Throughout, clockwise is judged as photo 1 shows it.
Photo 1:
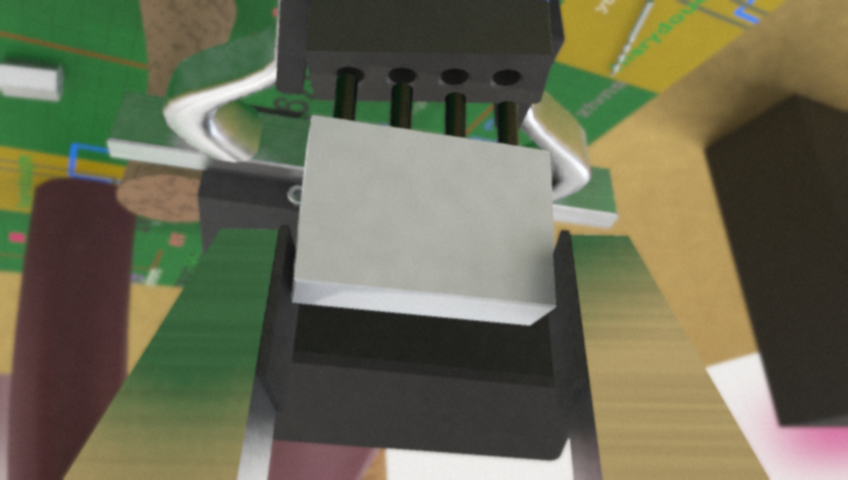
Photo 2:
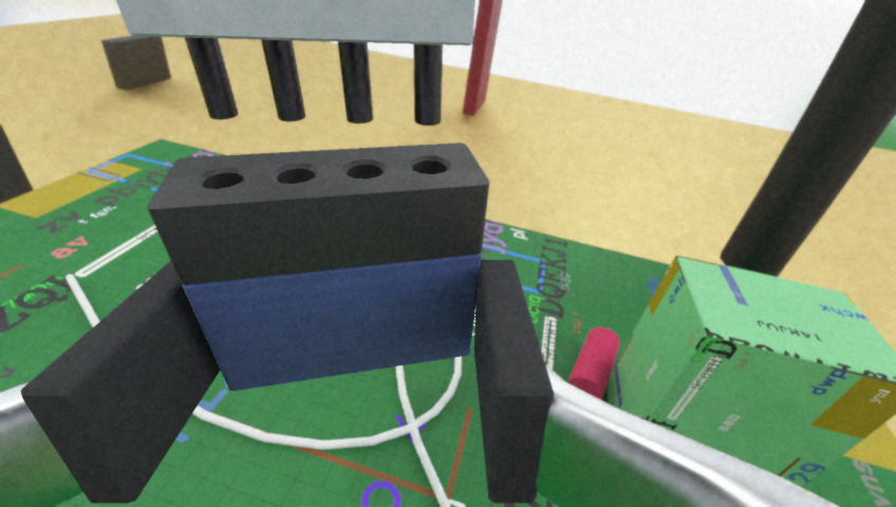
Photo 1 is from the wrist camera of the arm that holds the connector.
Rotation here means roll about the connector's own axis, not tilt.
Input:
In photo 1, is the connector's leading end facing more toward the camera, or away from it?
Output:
away

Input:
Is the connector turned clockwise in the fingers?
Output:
yes
